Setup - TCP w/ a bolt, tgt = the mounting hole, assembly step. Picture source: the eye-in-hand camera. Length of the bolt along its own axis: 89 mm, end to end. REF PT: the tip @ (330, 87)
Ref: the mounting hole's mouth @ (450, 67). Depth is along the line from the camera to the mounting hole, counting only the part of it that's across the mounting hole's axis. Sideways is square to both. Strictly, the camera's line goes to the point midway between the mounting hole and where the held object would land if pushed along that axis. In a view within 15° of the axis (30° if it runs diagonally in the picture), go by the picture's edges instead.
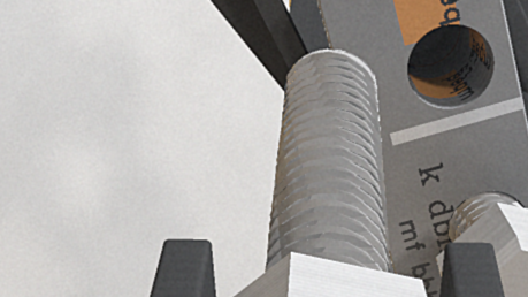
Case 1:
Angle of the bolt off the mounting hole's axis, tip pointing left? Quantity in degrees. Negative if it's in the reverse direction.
-10.1
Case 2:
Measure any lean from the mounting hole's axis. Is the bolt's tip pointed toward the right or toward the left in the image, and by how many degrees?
Toward the right, 10.1°
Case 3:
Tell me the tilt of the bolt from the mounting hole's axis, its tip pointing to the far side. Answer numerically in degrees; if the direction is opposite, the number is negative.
-9.5
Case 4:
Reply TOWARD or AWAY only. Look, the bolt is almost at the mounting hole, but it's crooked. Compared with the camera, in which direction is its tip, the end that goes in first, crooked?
TOWARD
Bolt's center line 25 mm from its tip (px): (329, 155)
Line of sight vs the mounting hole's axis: 20.4°
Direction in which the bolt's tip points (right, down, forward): [0.02, -0.53, 0.85]
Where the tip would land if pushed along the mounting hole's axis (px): (326, 70)
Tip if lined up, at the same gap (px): (463, 83)
